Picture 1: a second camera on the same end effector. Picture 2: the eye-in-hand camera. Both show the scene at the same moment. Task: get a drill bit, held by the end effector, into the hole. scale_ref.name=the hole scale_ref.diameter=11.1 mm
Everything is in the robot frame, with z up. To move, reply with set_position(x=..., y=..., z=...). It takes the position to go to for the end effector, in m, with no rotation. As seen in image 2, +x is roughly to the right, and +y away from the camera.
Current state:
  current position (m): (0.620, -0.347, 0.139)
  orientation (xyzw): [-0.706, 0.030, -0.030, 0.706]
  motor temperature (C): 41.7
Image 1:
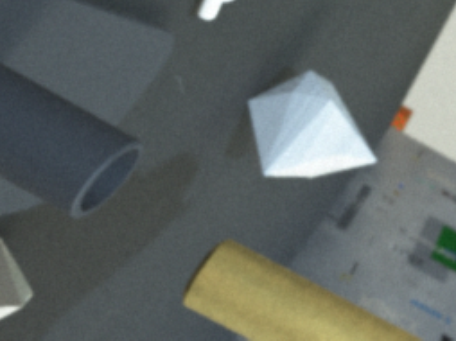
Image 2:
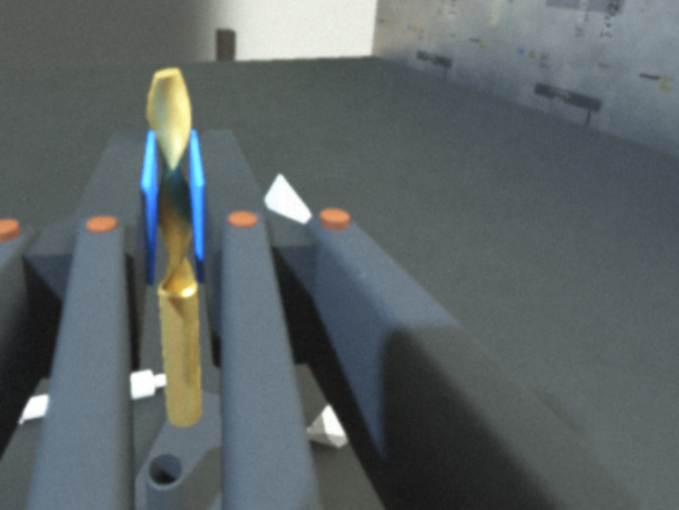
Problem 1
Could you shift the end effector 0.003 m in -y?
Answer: set_position(x=0.620, y=-0.350, z=0.139)
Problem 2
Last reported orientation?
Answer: [-0.706, 0.030, -0.030, 0.706]
